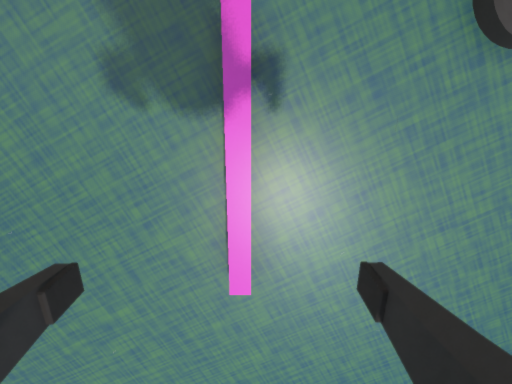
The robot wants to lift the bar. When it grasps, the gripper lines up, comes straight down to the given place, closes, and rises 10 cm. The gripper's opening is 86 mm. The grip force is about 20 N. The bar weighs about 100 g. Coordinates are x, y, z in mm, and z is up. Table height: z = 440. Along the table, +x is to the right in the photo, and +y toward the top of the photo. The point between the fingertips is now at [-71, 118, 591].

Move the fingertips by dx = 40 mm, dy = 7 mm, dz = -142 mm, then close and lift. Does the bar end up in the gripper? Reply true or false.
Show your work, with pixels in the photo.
Open fingertips: [237, 162] and [341, 162]
Their height above the table: 8 mm
Way in: a finger hits the bar at [233, 172].
Answer: false

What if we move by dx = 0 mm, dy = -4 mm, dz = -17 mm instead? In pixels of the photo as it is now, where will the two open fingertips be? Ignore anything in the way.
[112, 257] and [339, 256]

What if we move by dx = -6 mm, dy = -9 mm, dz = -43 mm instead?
[128, 236] and [308, 236]
